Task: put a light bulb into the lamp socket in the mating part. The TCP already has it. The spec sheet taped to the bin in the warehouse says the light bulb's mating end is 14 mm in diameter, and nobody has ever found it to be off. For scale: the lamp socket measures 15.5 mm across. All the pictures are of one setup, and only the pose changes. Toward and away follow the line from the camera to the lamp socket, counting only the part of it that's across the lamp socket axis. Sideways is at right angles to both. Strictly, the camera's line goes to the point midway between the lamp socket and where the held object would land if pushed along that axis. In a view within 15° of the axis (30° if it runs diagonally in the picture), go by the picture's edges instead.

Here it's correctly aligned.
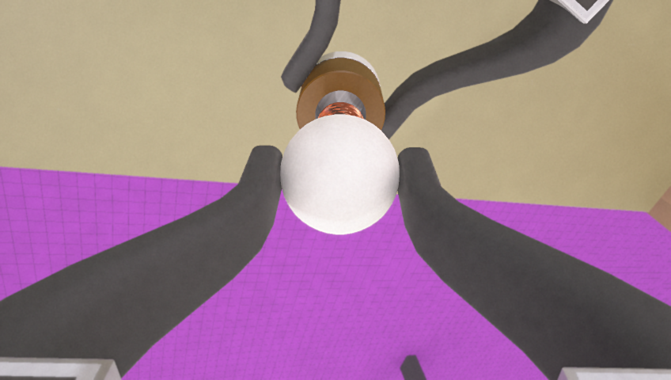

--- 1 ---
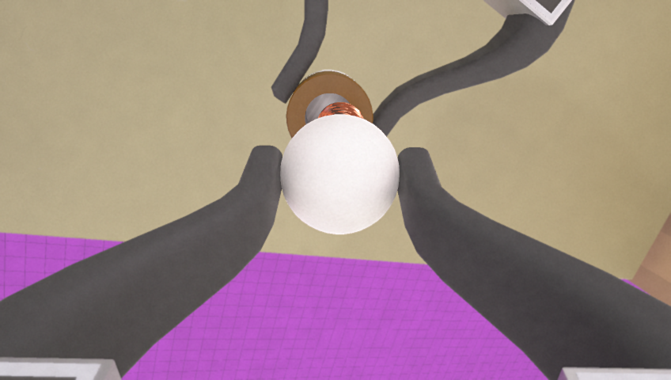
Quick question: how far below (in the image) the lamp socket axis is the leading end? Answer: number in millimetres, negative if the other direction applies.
0.0
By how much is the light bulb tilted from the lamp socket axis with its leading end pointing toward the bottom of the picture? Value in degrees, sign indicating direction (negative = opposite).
-13
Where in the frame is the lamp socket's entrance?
(329, 118)
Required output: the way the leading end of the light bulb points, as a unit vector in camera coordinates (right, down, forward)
[0.02, -0.51, 0.86]

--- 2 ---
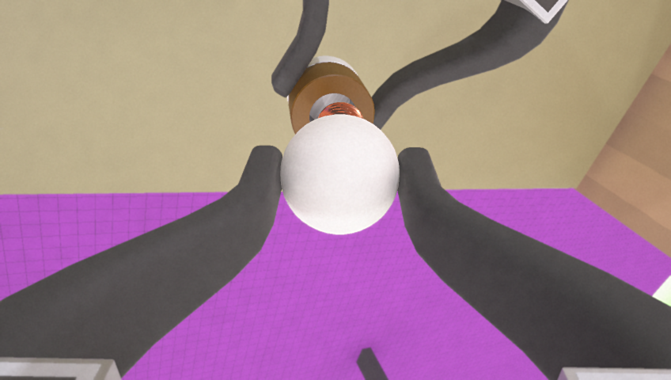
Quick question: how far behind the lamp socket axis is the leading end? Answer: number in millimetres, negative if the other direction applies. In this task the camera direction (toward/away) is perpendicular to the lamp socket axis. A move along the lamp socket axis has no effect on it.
-2.8
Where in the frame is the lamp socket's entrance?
(333, 116)
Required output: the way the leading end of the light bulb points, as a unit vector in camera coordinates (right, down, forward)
[0.02, -0.51, 0.86]

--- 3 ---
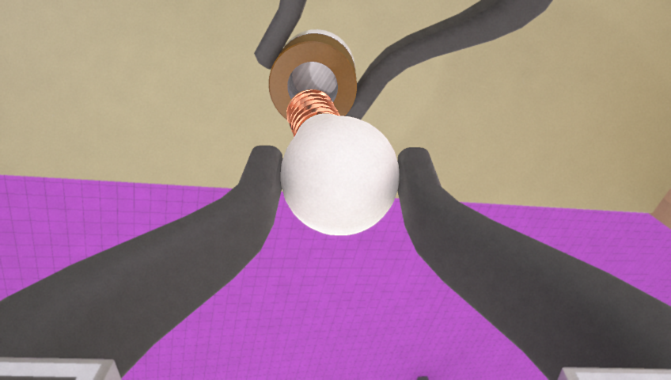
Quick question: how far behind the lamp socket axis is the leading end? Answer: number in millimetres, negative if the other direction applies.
2.9
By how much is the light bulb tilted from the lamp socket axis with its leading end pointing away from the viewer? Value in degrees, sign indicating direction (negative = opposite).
-8
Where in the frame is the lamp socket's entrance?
(312, 87)
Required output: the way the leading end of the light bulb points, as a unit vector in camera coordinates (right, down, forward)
[-0.27, -0.63, 0.73]

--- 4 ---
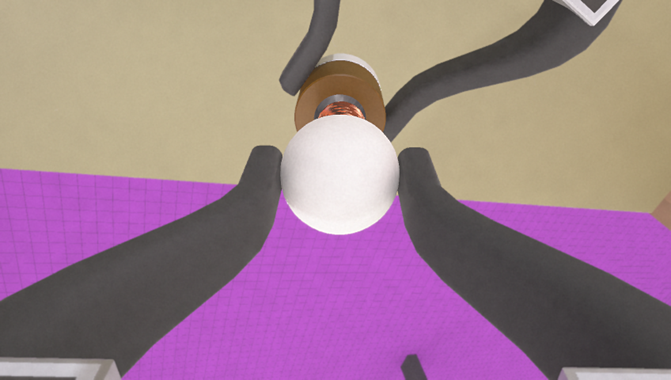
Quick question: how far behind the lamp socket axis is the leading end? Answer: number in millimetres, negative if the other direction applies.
-0.1
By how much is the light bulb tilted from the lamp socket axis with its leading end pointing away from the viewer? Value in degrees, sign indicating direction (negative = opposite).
0
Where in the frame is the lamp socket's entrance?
(339, 119)
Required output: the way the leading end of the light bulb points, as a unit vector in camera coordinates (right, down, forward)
[0.02, -0.52, 0.85]

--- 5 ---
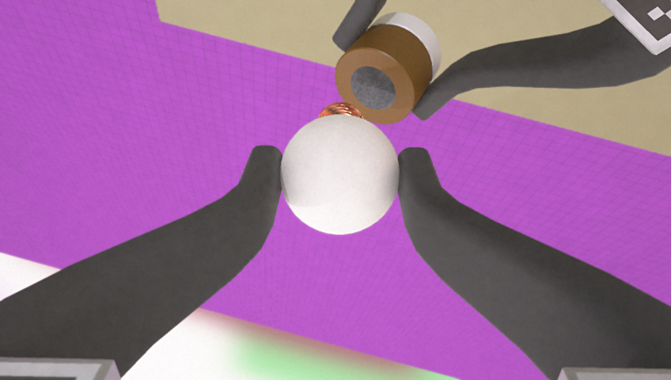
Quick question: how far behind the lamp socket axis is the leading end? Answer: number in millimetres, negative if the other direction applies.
2.8
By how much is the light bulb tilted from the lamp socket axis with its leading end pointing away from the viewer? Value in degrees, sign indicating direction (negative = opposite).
31
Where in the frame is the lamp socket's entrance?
(372, 88)
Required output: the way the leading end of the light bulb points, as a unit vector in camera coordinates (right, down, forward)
[0.02, -0.51, 0.86]
